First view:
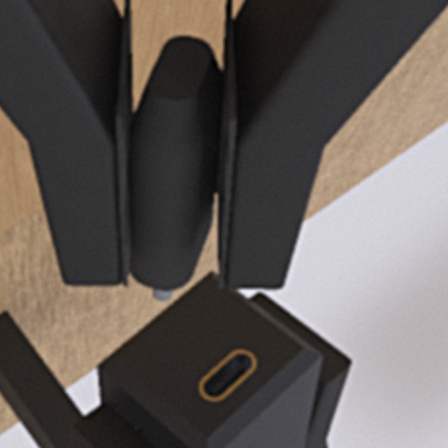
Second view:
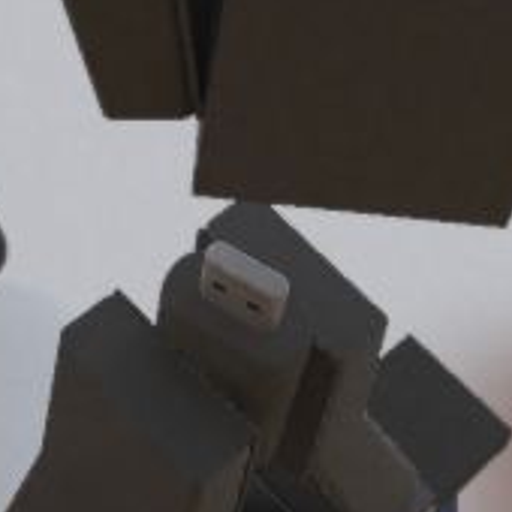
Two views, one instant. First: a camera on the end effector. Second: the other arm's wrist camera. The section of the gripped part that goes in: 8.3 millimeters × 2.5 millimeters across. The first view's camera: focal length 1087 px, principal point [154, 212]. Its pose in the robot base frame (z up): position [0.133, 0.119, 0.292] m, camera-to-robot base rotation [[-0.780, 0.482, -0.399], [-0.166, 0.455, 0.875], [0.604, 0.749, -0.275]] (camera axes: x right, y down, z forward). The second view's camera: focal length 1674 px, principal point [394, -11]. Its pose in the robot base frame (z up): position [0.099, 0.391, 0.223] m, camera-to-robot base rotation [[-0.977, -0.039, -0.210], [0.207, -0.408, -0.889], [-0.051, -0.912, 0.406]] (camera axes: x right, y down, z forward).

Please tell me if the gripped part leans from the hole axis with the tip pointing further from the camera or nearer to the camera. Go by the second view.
Nearer

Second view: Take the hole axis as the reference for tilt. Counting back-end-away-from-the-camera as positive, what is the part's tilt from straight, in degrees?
2 degrees

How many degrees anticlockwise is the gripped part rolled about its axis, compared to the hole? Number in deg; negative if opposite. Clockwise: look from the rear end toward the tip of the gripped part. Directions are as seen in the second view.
27

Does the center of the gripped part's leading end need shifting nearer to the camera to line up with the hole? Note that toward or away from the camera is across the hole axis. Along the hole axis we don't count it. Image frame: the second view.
No

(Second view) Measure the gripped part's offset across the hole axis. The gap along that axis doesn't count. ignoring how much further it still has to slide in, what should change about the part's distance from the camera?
make it farther

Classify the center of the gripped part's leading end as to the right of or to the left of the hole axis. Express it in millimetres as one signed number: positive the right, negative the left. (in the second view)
-3

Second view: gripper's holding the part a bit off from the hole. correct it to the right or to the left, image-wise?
to the right

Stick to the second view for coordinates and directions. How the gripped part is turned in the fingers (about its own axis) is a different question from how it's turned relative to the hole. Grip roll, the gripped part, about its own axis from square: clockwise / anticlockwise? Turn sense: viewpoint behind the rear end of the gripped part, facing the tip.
Clockwise

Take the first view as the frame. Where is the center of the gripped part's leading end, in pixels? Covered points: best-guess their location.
[169, 276]

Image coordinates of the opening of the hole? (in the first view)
[227, 375]

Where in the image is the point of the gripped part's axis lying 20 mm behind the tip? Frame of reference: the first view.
[174, 175]

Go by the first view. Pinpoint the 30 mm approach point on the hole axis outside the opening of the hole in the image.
[238, 243]

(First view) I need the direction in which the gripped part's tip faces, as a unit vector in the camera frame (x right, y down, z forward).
[-0.02, 0.62, 0.78]

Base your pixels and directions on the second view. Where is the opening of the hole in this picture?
[338, 68]

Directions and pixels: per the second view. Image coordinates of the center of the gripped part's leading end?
[247, 268]

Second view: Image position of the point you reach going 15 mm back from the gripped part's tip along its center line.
[229, 344]

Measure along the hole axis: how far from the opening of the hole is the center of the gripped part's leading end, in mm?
21 mm

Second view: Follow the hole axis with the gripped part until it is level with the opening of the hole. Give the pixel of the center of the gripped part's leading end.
[279, 132]

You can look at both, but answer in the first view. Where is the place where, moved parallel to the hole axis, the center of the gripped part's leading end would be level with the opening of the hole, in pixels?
[168, 364]

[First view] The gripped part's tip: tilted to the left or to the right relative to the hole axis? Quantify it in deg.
2° left

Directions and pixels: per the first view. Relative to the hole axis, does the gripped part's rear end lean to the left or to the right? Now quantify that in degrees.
2° right
